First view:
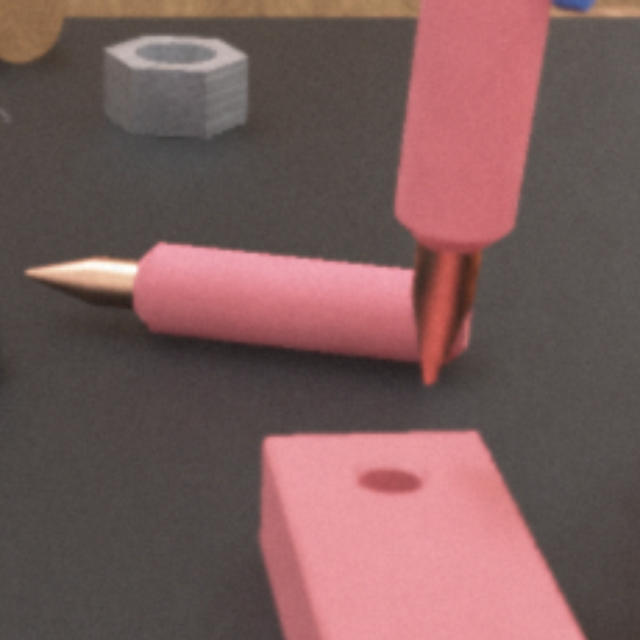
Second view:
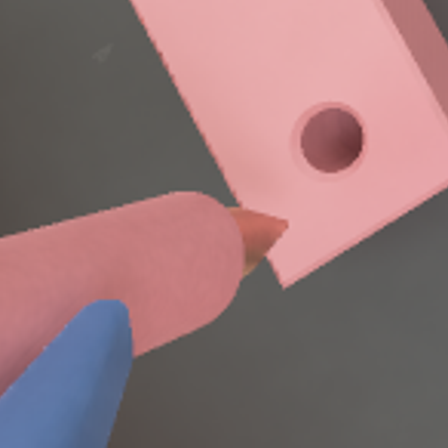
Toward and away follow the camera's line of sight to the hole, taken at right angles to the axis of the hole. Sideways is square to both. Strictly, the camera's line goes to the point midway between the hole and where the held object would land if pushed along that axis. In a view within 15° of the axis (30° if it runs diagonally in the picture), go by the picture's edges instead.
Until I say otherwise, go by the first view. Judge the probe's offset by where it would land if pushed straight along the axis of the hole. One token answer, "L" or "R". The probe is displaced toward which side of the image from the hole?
R
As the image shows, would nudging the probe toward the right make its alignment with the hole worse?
Yes
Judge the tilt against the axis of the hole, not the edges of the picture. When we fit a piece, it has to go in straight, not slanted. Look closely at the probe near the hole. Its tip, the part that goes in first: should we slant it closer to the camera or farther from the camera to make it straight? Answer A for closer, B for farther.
A
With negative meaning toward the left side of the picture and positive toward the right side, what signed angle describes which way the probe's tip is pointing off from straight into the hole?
-3°
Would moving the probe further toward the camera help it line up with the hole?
Yes
